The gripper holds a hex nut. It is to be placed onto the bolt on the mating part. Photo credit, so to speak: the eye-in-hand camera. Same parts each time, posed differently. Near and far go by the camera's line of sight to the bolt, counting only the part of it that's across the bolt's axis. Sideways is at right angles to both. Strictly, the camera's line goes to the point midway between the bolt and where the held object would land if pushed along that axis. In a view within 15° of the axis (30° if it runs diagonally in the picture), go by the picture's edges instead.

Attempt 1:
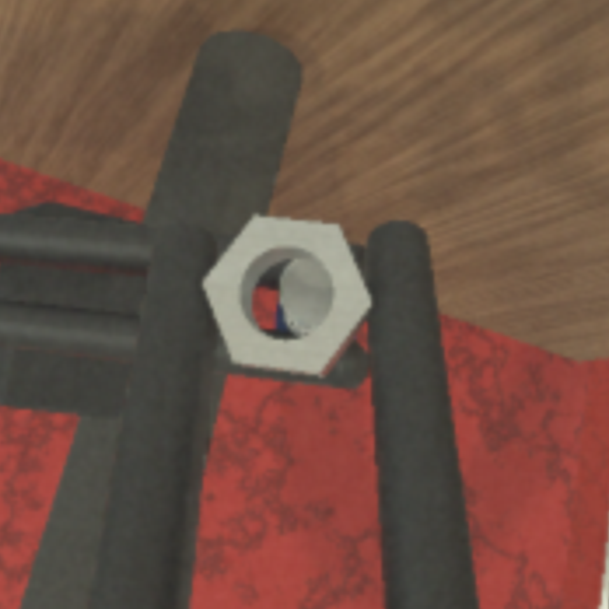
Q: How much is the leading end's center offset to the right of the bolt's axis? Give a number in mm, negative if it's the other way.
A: -2.5
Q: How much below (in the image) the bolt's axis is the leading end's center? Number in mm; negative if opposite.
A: 2.9
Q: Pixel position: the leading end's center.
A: x=295, y=301

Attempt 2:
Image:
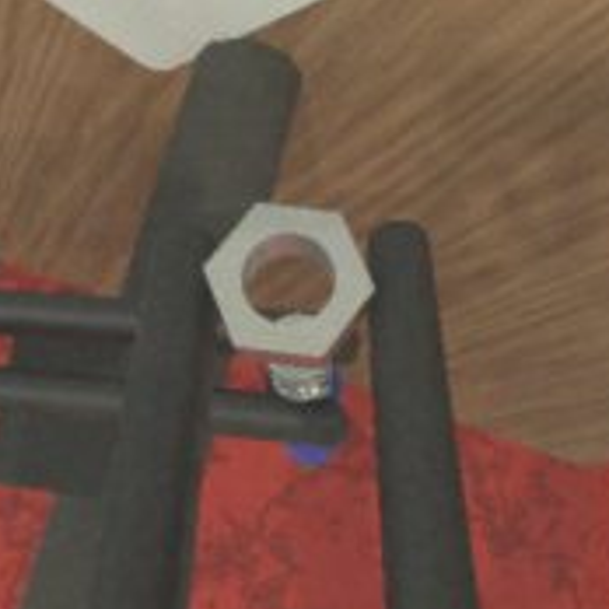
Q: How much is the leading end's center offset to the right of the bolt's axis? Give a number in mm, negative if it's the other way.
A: 0.0
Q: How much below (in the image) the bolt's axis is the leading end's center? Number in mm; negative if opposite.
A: 0.0
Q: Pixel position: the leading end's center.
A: x=291, y=296

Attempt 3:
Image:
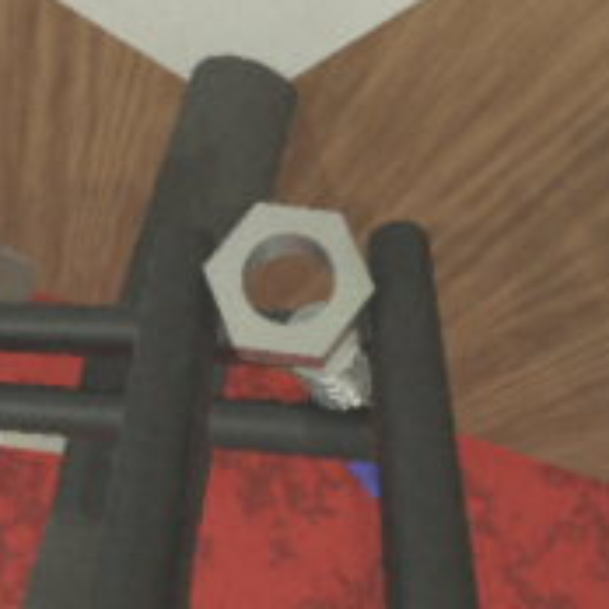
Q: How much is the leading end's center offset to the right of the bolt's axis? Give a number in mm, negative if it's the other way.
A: -0.7
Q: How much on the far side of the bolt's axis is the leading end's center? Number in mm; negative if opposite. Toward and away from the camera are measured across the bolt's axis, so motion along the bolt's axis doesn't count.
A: 1.8
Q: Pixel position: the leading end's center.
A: x=291, y=296
